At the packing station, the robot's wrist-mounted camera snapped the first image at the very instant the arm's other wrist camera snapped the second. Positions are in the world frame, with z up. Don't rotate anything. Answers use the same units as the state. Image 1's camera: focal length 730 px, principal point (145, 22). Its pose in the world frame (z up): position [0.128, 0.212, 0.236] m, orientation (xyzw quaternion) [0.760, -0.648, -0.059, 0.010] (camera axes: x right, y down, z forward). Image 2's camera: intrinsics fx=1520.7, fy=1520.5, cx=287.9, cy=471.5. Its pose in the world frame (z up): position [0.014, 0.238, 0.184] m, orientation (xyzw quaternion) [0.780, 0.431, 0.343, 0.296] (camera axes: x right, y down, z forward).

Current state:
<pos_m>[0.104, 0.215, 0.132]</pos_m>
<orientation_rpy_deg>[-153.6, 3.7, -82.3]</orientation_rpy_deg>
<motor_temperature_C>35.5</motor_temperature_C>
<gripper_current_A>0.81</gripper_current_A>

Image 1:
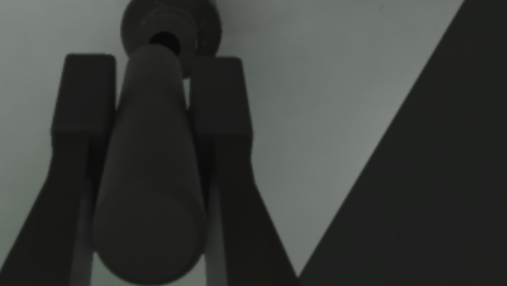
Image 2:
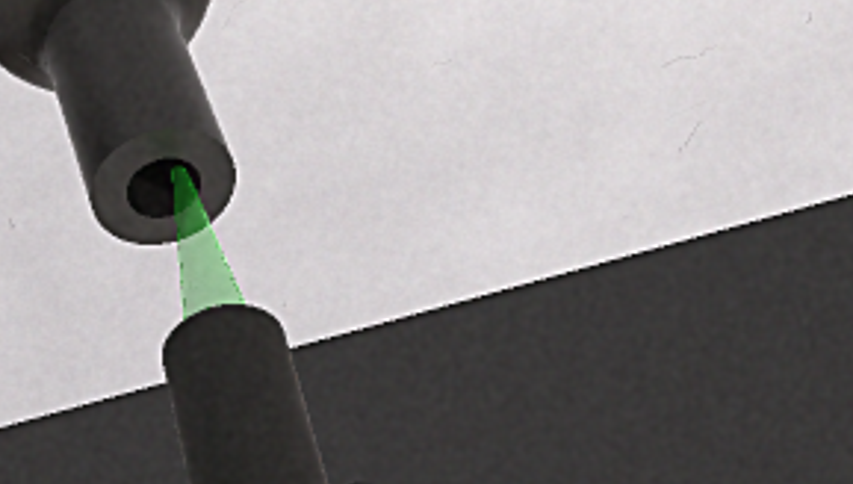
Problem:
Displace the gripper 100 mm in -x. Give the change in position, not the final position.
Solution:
[-0.100, 0.000, 0.000]
